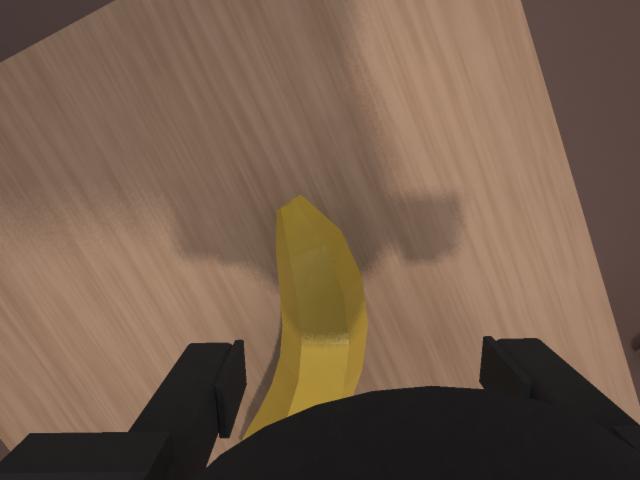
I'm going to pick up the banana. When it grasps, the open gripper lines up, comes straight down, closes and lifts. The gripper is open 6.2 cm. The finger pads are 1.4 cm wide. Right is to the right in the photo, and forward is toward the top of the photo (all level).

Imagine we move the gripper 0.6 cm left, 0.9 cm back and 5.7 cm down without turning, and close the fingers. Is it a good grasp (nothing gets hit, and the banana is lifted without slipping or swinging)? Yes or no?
Yes

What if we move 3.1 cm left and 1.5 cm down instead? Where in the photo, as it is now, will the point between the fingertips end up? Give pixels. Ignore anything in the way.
(256, 332)

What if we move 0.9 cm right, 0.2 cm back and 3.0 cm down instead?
(377, 317)

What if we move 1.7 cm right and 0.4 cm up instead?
(432, 368)

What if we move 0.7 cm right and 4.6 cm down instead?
(367, 295)

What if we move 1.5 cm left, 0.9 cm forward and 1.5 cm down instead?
(306, 304)
